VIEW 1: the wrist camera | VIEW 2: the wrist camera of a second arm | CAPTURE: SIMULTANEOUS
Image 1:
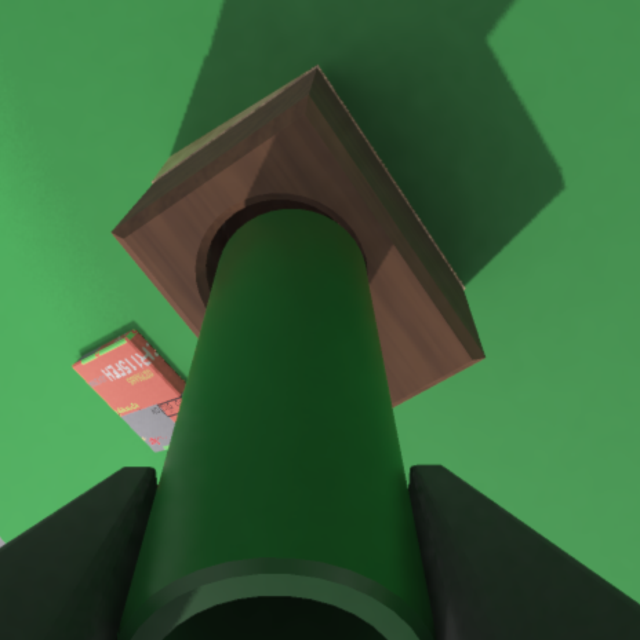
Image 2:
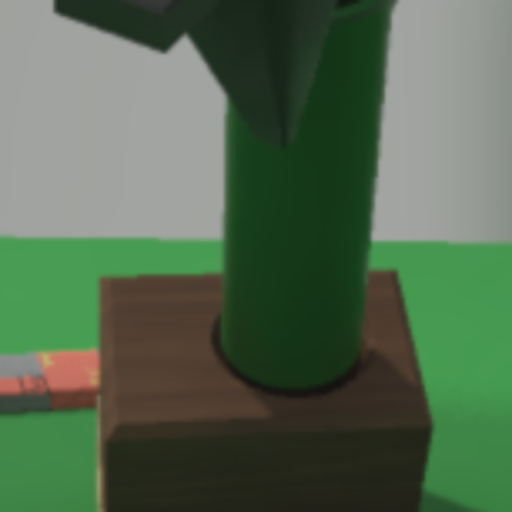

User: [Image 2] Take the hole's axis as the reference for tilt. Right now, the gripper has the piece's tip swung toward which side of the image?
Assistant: Right

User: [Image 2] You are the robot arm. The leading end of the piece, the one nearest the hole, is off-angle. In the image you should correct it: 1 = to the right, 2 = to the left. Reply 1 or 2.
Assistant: 2

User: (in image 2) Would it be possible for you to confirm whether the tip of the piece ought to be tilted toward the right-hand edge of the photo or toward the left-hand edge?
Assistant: It ought to be tilted toward the left-hand edge.

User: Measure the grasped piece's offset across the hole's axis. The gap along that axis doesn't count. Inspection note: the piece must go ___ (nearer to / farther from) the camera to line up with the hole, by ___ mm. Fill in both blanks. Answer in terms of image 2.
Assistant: Farther from, 1.9 mm

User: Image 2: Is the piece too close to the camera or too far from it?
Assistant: Too close

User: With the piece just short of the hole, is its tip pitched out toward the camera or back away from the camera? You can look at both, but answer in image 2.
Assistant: Back away from the camera

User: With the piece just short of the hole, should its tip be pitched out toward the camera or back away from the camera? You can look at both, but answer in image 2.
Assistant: Out toward the camera
